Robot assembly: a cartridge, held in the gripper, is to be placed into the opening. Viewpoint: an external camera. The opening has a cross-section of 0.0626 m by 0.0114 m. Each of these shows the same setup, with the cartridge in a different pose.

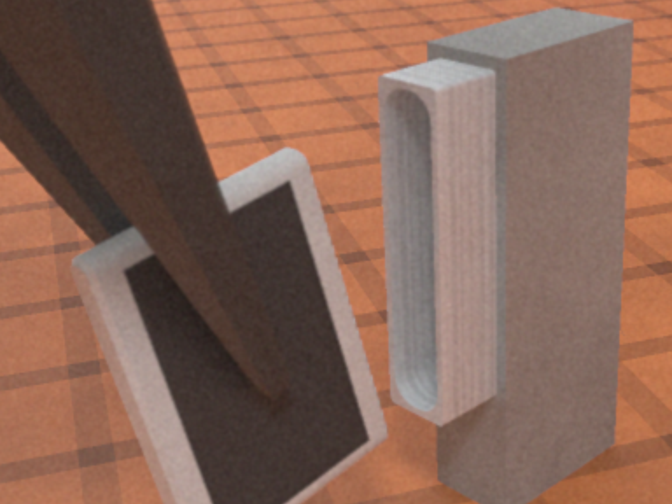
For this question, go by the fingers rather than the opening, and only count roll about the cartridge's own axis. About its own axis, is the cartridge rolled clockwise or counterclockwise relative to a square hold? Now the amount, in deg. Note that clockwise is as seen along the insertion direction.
8 degrees counterclockwise

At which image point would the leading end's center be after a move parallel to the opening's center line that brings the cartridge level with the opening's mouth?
[401, 272]

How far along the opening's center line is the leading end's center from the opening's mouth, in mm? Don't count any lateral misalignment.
14.9 mm

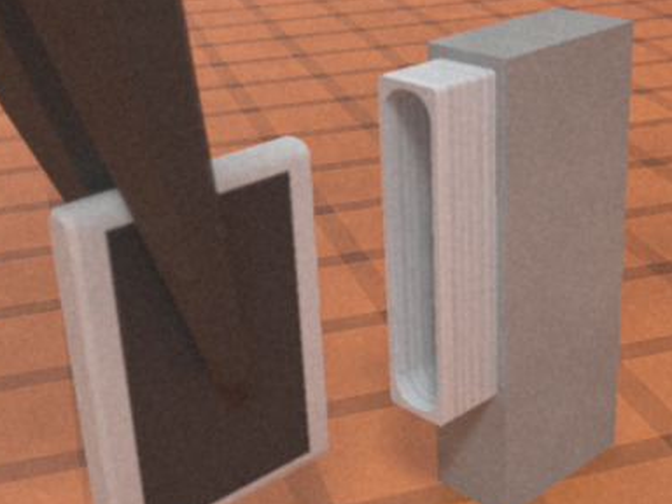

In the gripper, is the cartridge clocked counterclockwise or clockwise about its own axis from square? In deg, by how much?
0 degrees

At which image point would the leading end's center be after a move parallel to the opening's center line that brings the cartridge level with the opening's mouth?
[411, 258]

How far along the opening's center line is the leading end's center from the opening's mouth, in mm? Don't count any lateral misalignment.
23.7 mm

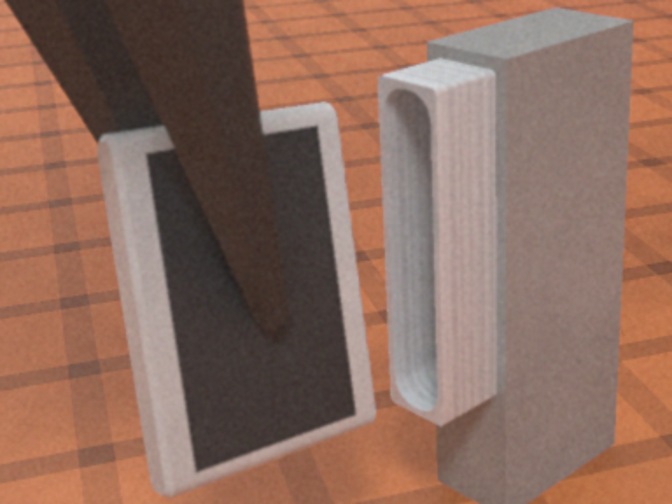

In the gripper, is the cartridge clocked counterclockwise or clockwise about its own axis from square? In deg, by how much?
14 degrees counterclockwise

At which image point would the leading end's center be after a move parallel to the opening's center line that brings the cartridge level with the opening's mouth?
[390, 248]

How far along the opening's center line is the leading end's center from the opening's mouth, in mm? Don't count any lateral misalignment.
10.2 mm

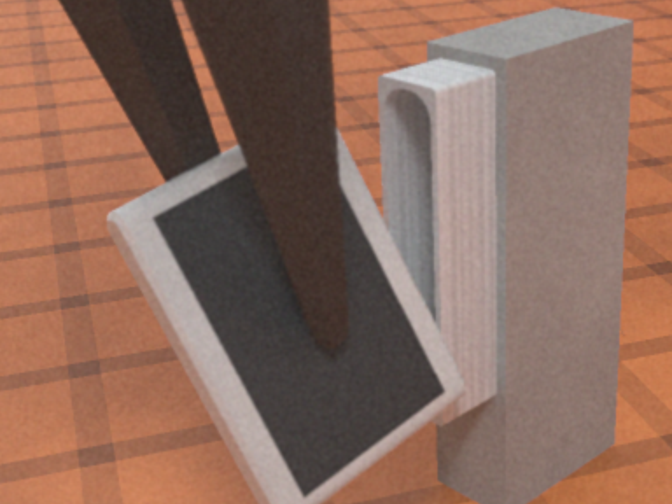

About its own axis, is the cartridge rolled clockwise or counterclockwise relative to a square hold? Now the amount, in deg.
25 degrees counterclockwise

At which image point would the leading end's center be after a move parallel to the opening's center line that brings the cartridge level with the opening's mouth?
[411, 243]

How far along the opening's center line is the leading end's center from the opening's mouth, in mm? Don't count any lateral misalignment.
4.9 mm

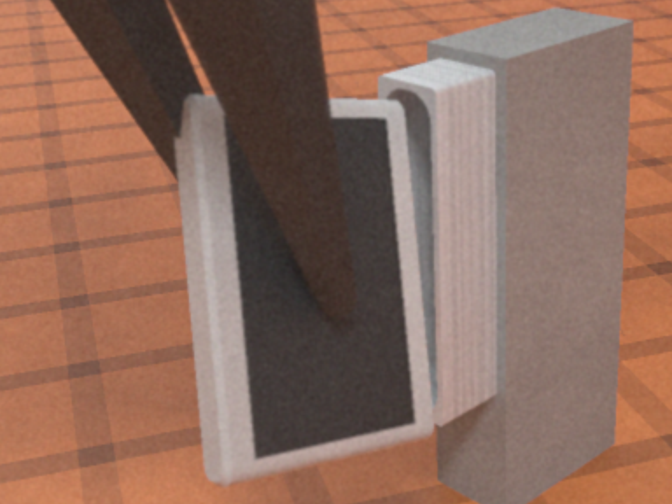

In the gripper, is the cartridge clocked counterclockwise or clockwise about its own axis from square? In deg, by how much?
20 degrees counterclockwise

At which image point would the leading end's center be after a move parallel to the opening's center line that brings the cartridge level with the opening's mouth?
[437, 256]

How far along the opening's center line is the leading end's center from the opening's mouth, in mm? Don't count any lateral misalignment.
6.9 mm

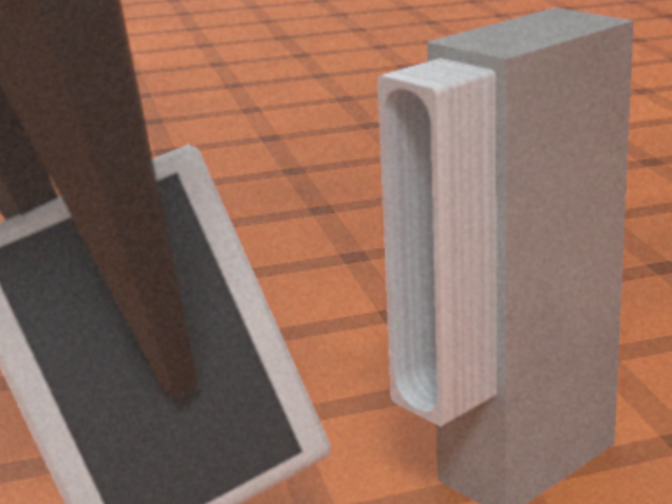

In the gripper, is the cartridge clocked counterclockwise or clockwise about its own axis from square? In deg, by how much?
29 degrees counterclockwise

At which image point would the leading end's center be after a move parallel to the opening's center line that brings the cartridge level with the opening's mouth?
[381, 251]

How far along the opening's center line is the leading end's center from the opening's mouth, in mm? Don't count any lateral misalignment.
27.6 mm
